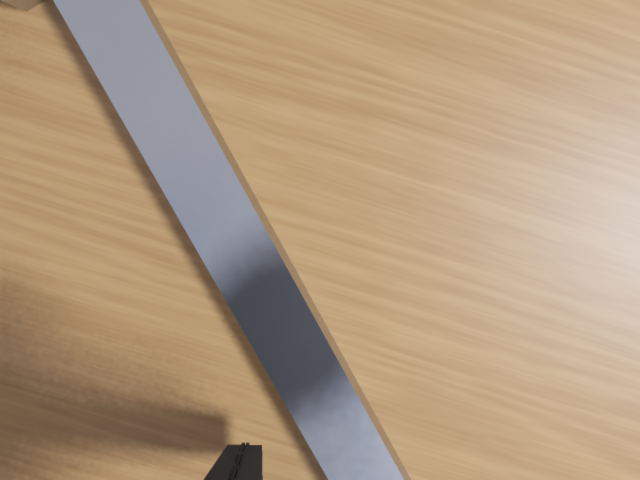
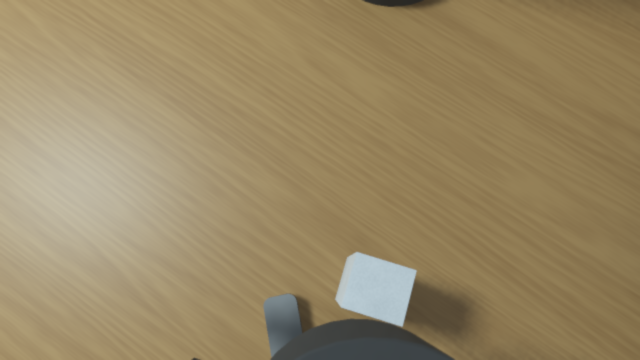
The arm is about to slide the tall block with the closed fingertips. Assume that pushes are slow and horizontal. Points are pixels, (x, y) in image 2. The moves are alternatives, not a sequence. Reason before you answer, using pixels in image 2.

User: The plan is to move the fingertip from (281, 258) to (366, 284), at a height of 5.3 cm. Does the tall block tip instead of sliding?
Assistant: Center of mass: (370, 286)
The push is 5.3 cm up, and the edge of the base is 1.3 cm past the center of mass.
Tipping takes table friction over about 0.2, and most tables have more.
Answer: Yes

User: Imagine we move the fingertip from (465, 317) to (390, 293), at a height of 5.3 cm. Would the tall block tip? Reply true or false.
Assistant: Center of mass: (370, 286)
The push is 5.3 cm up, and the edge of the base is 1.3 cm past the center of mass.
Tipping takes table friction over about 0.2, and most tables have more.
Answer: true
